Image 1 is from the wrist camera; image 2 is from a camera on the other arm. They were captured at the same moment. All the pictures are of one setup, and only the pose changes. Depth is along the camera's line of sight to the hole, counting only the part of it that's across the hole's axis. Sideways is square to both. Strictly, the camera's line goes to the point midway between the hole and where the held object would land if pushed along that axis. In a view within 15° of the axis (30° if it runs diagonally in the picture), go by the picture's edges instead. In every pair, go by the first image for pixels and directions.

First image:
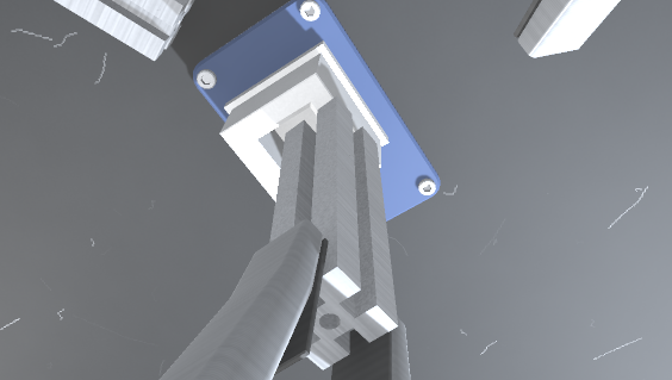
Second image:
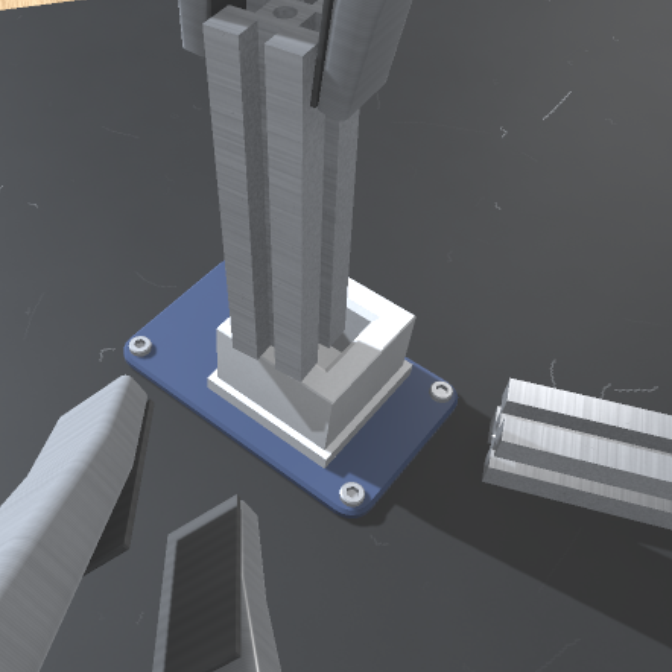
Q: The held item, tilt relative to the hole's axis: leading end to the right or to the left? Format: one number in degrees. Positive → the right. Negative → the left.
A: -3
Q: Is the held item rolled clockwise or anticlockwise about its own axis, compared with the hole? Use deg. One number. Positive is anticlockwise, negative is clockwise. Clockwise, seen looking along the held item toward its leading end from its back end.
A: 5
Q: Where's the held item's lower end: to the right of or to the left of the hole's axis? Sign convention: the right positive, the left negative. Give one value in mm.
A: 8.4
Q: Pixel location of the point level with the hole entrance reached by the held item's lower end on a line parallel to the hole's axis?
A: [332, 134]
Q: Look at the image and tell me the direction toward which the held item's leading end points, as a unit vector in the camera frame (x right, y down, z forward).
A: [-0.07, -0.57, 0.82]

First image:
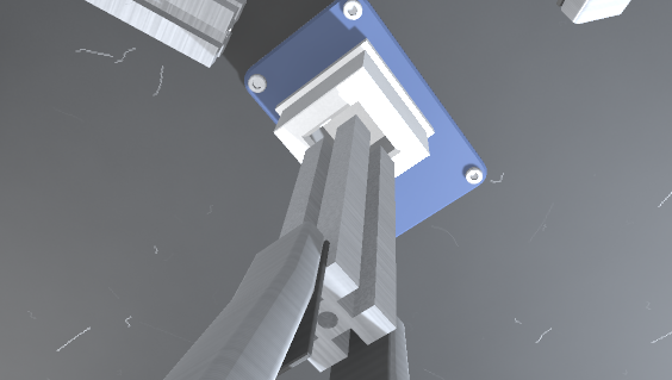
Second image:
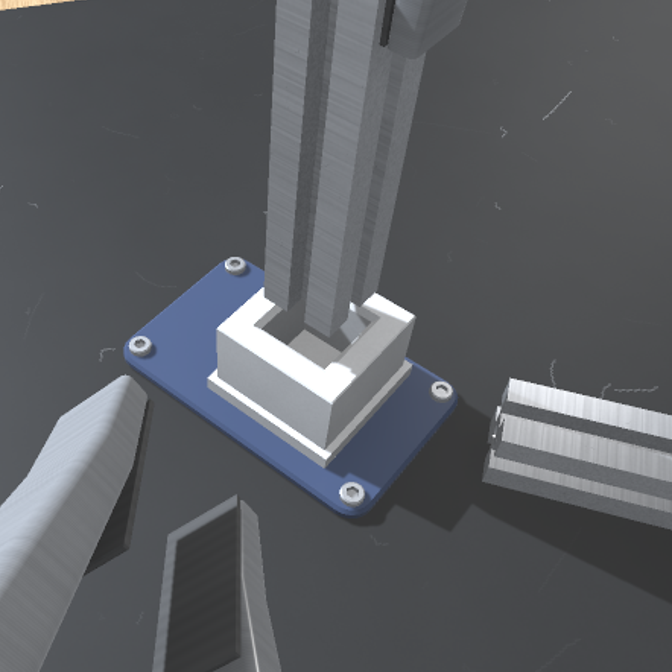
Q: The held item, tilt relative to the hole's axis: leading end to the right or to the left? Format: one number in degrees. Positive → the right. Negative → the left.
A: 0
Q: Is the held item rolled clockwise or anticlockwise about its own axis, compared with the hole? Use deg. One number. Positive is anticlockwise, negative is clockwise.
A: 0
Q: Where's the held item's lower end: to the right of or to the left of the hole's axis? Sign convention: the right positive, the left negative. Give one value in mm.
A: 0.0
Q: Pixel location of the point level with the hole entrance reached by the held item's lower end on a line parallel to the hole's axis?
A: [352, 144]
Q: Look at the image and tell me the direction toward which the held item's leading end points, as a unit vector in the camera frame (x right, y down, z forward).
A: [0.00, -0.50, 0.87]

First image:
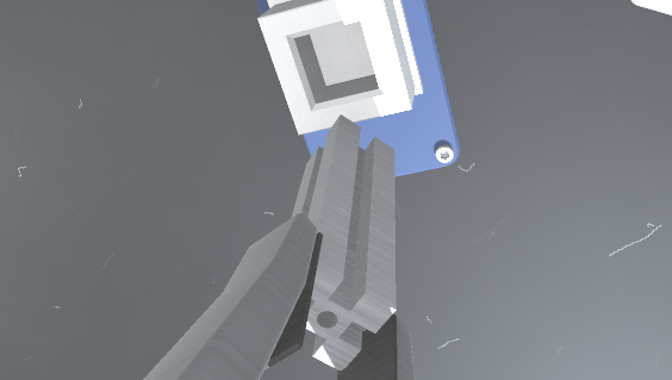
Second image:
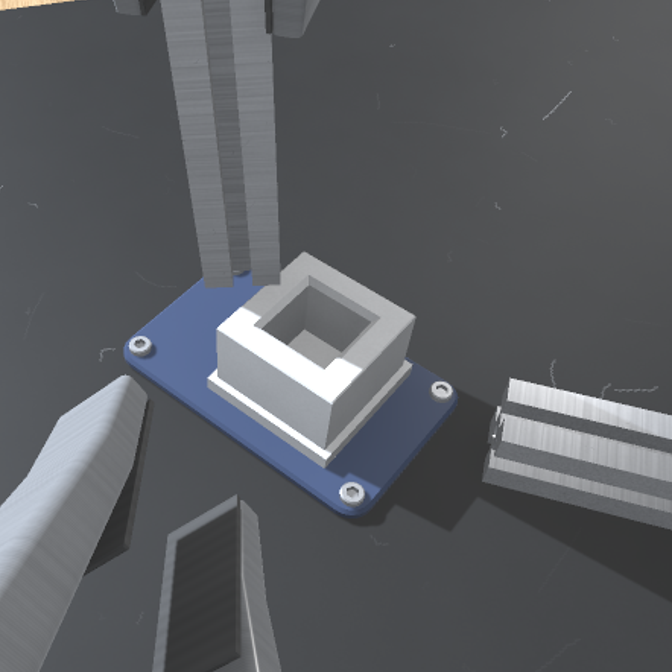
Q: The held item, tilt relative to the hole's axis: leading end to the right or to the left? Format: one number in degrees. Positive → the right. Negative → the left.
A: -5
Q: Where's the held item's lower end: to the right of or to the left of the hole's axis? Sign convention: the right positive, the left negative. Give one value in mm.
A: 15.2
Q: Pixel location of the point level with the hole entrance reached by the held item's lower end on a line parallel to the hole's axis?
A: [350, 154]
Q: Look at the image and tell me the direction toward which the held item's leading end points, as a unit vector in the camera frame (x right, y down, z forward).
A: [0.00, -0.50, 0.87]
